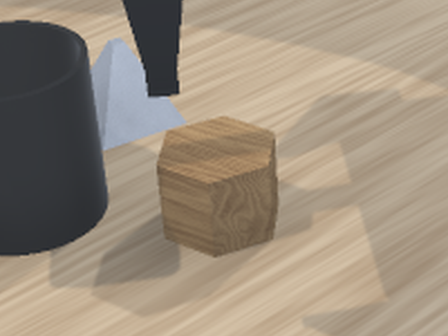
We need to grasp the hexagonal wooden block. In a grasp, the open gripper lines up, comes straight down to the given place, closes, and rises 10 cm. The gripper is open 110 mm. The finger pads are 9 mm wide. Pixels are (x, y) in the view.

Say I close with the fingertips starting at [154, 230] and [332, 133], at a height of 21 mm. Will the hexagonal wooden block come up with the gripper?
Yes.
